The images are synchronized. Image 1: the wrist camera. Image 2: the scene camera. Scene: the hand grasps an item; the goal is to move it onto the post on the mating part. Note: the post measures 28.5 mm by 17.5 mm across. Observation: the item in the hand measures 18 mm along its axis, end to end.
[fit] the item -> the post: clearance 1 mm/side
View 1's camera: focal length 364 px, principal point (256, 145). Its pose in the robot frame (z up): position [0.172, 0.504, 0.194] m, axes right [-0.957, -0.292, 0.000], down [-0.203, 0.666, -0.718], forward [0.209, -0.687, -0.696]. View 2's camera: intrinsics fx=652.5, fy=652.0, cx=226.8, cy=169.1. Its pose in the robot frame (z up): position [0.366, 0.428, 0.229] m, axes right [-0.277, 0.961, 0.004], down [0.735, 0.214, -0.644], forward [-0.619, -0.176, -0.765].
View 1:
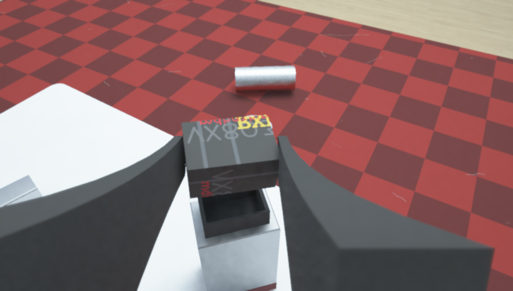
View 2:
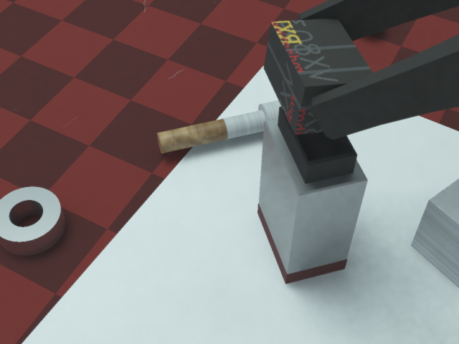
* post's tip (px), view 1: (232, 201)
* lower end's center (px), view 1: (228, 170)
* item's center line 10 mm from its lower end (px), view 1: (229, 154)
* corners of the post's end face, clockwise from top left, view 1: (196, 193), (259, 180), (270, 210), (202, 226)
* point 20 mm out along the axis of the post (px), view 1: (230, 170)
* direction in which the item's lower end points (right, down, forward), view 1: [-0.09, 0.65, 0.76]
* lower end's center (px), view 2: (311, 97)
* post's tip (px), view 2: (317, 129)
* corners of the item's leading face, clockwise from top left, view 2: (263, 69), (326, 64), (363, 128), (294, 135)
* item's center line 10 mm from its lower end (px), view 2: (317, 72)
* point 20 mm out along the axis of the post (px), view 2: (324, 86)
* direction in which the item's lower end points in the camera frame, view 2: [-0.09, 0.71, 0.70]
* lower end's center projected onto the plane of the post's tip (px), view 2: (306, 132)
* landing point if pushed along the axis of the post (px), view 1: (230, 195)
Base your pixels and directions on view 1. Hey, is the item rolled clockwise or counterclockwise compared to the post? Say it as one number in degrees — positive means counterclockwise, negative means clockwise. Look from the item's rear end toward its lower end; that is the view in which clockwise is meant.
-2
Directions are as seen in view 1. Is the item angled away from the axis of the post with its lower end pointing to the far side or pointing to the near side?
far side
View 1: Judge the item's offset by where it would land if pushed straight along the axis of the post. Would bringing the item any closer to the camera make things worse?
No
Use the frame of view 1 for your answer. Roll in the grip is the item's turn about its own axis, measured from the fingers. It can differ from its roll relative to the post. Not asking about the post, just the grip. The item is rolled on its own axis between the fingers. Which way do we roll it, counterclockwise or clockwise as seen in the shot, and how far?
Clockwise, 13°
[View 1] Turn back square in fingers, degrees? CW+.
+13°
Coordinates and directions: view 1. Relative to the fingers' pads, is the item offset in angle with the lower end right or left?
left
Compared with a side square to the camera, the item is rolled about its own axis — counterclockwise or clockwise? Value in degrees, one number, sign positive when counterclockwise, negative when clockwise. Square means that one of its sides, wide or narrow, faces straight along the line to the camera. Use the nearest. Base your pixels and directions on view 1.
12
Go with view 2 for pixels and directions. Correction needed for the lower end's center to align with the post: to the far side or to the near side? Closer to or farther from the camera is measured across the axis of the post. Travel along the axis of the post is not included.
far side
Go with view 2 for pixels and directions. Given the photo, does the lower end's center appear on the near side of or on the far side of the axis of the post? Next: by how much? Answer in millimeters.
1.8 mm to the near side
